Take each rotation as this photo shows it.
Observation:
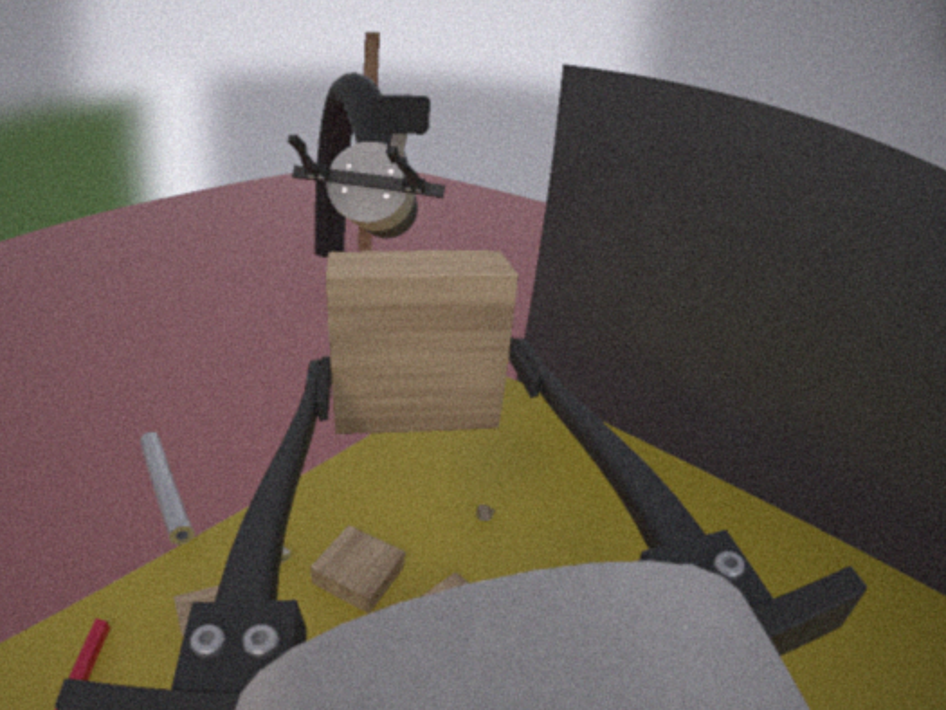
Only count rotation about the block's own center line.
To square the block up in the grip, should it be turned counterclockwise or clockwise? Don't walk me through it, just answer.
Counterclockwise
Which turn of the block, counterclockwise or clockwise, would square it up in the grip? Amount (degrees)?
5° counterclockwise
